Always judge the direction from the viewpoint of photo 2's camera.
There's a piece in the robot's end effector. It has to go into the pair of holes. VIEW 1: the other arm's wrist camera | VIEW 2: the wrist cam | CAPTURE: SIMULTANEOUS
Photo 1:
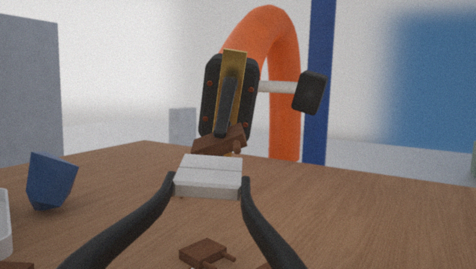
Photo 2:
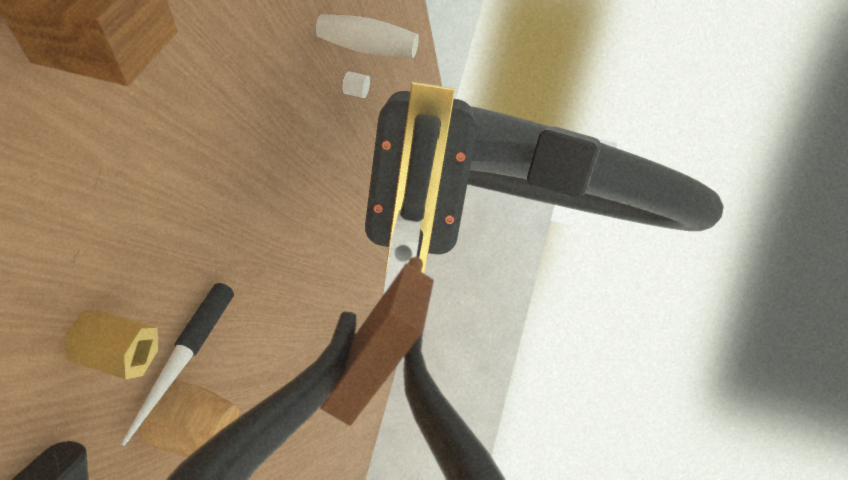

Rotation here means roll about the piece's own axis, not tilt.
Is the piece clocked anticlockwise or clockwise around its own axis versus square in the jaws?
Clockwise
